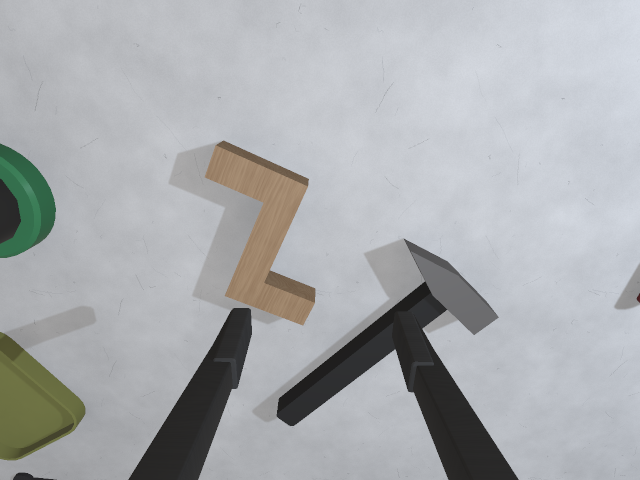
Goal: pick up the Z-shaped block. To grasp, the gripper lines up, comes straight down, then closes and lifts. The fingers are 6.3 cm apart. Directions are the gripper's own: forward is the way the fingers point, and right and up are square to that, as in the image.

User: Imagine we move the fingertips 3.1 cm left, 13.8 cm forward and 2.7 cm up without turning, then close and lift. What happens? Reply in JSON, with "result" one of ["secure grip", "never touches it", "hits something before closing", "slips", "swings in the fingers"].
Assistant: {"result": "hits something before closing"}

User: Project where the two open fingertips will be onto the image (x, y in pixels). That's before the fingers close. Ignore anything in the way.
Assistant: (239, 182) and (322, 184)

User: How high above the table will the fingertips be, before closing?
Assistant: 0.7 cm
